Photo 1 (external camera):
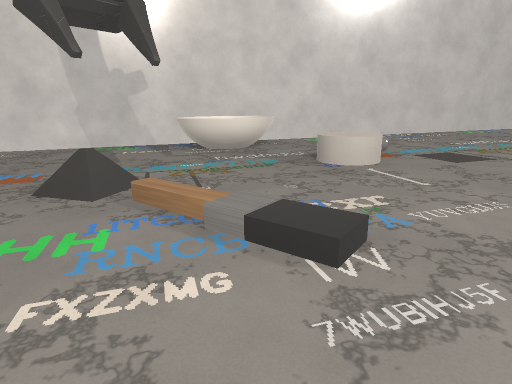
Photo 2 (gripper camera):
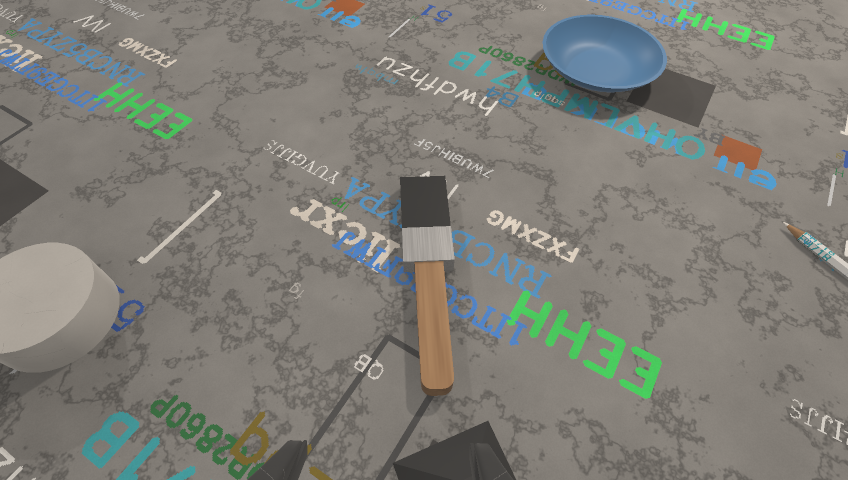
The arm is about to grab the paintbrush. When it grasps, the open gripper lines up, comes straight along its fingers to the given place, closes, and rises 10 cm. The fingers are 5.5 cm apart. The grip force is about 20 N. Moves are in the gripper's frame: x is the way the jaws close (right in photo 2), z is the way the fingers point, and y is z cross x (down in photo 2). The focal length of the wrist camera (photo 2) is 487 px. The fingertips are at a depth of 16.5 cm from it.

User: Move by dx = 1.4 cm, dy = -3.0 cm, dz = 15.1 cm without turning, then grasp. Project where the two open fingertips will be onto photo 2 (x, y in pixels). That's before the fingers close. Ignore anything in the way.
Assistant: [384, 261] and [471, 262]

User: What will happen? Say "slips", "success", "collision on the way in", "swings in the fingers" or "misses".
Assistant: success

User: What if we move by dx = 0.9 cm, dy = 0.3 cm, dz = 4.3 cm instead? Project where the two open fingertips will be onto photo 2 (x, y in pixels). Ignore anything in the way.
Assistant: [352, 394] and [481, 396]

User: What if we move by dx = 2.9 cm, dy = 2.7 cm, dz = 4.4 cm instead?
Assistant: [399, 442] and [524, 444]

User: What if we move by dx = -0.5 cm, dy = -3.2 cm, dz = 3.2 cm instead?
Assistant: [311, 323] and [451, 326]
